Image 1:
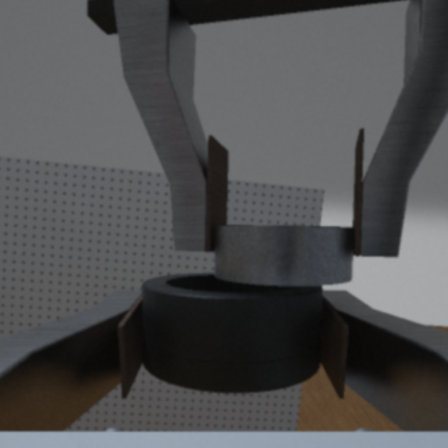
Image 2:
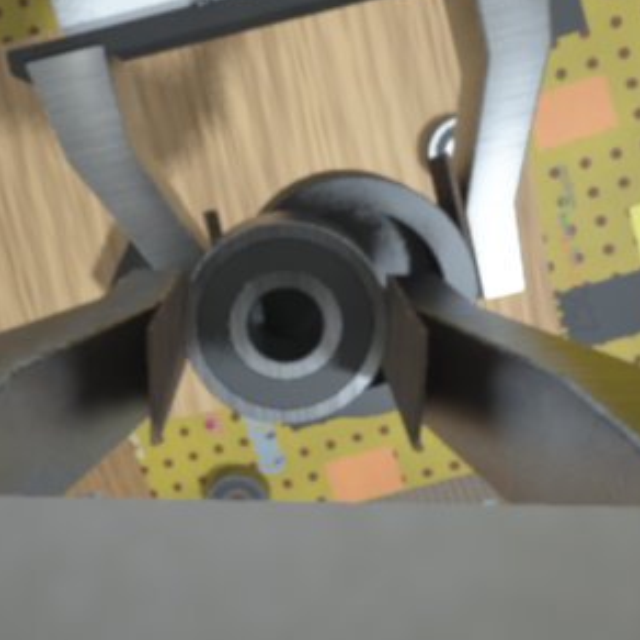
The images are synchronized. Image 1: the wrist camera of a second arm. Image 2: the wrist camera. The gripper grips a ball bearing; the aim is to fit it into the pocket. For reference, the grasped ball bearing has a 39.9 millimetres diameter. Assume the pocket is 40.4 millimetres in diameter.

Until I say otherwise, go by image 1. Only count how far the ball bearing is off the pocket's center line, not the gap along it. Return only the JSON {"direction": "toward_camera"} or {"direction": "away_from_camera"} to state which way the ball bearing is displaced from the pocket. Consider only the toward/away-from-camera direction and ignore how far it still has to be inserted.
{"direction": "toward_camera"}
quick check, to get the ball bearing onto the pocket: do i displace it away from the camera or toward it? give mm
away from the camera, 2 mm
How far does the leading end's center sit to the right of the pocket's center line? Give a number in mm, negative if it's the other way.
15
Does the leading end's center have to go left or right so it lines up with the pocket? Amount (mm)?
Left, 15 mm
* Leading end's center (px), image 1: [281, 276]
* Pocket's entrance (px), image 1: [232, 282]
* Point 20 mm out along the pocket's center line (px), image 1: [233, 216]
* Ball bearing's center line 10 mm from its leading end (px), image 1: [282, 242]
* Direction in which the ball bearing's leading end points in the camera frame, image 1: [-0.01, 1.00, 0.08]
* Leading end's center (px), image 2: [284, 304]
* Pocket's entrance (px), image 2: [354, 301]
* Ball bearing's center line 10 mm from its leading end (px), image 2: [285, 318]
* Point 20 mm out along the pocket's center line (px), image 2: [366, 329]
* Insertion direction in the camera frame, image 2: [0.00, -0.16, 0.99]
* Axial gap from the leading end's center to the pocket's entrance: 2 mm
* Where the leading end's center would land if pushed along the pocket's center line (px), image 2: [284, 301]
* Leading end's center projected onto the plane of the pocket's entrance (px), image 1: [281, 284]
